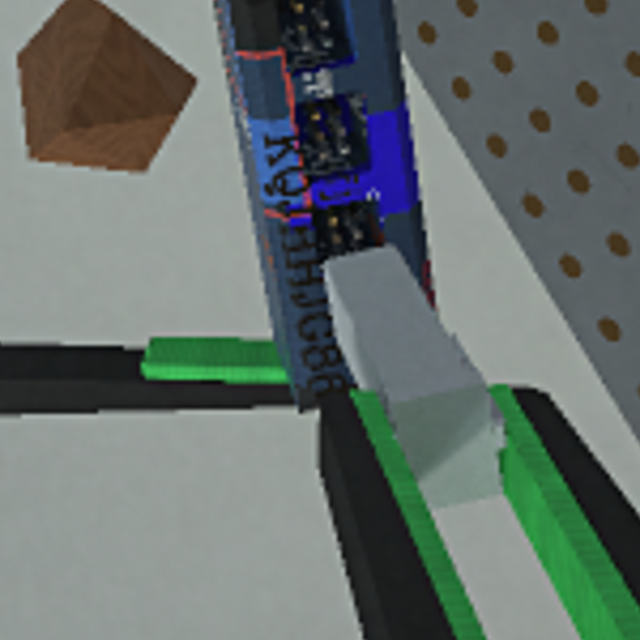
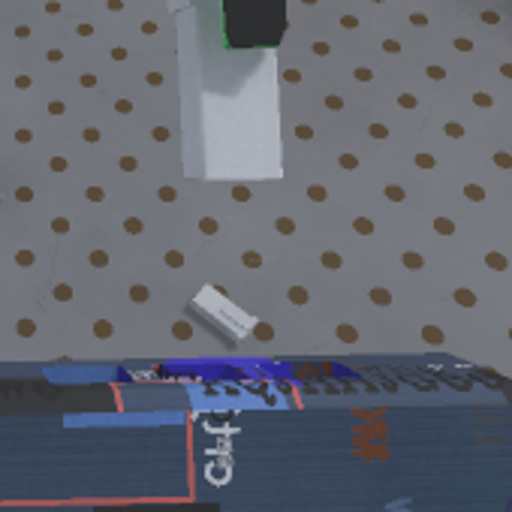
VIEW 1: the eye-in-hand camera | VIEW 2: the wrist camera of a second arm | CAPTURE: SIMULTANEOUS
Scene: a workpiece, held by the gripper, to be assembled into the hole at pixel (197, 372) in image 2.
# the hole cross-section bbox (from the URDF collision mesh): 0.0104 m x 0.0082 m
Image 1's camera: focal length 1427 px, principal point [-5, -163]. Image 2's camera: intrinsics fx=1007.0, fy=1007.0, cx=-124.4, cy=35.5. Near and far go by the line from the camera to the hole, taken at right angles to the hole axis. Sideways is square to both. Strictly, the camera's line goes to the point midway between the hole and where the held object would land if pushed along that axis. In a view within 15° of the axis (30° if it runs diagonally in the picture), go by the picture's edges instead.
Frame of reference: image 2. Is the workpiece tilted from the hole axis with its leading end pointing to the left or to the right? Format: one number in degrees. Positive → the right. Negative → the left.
0
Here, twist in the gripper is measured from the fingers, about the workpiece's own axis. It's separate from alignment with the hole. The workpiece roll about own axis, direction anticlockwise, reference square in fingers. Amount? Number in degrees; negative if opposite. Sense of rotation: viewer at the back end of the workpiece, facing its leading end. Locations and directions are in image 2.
12
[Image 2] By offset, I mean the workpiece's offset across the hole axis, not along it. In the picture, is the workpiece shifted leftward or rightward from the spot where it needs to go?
It's shifted rightward.
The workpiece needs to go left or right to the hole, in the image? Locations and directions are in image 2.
Left
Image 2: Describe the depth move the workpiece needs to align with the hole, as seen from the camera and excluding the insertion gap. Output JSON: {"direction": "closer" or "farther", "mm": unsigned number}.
{"direction": "farther", "mm": 2.1}
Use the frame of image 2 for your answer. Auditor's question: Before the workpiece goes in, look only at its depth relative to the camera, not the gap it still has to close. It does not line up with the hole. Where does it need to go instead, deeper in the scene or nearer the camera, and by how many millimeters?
Deeper in the scene, 2.1 mm
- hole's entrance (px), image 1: [333, 137]
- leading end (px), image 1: [365, 292]
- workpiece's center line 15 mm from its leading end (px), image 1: [416, 389]
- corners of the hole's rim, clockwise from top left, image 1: [291, 103], [363, 89], [375, 170], [305, 184]
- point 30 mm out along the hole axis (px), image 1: [417, 287]
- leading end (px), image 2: [232, 179]
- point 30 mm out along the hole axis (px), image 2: [187, 127]
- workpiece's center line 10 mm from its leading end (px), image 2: [228, 97]
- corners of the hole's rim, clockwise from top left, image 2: [146, 364], [227, 363], [252, 379], [165, 381]
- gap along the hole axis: 23.6 mm
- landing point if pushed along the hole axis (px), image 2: [241, 379]
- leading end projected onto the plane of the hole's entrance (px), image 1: [307, 174]
